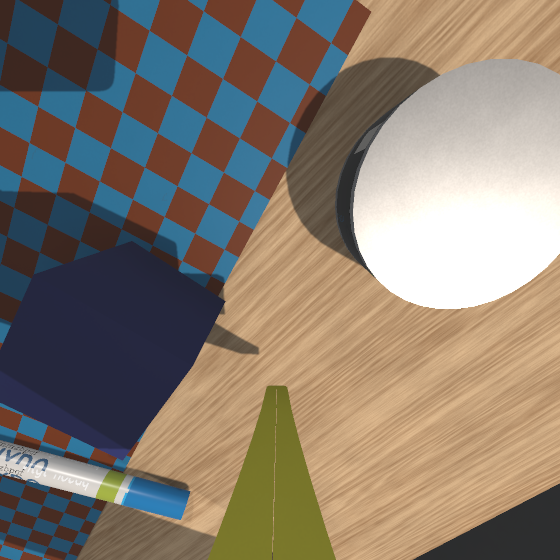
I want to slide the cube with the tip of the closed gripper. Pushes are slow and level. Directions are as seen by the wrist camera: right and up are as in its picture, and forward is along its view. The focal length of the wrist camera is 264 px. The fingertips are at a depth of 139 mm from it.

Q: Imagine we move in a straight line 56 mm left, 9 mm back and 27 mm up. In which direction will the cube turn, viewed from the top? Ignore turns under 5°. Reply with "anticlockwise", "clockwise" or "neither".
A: neither
